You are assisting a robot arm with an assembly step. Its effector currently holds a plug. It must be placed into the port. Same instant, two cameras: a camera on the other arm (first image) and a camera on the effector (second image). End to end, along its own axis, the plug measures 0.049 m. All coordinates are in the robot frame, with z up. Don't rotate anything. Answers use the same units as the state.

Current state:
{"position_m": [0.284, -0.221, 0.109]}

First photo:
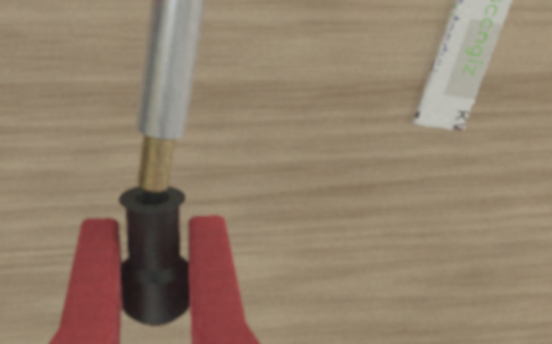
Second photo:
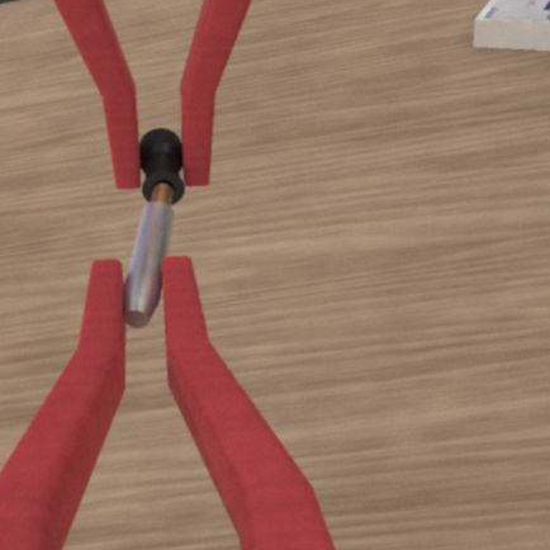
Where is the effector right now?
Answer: [0.284, -0.221, 0.109]
